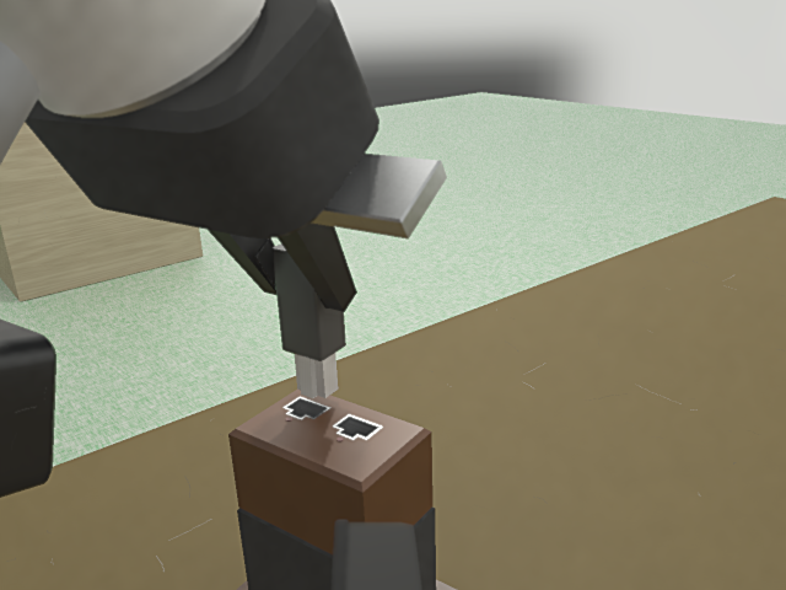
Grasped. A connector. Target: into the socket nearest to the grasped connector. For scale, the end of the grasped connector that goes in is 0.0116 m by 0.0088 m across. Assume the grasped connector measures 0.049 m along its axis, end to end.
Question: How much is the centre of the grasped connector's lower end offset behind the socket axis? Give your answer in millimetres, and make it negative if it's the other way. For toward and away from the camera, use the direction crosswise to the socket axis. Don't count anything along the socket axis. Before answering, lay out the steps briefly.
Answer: Bottom at (317, 389), socket at (306, 407)
Gap along the axis ≈ 3.8 mm
Pushed straight in, it lands at (318, 399)
Its miss has a component of 6.6 px away from the viewer
Scale that way ≈ 1.59 px/mm
Offset = 6.6 / 1.59 = 4.2 mm
Final answer: 4.2
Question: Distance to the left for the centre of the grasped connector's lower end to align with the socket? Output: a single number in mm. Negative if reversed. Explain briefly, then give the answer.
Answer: Bottom at (317, 389), socket at (306, 407)
Gap along the axis ≈ 3.8 mm
Pushed straight in, it lands at (318, 399)
Its miss has a component of 12.6 px to the right
Scale that way ≈ 3.11 px/mm
Offset = 12.6 / 3.11 = 4.1 mm
Final answer: 4.1
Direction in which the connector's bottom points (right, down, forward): [0.04, 0.92, 0.38]
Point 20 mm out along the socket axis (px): (301, 352)
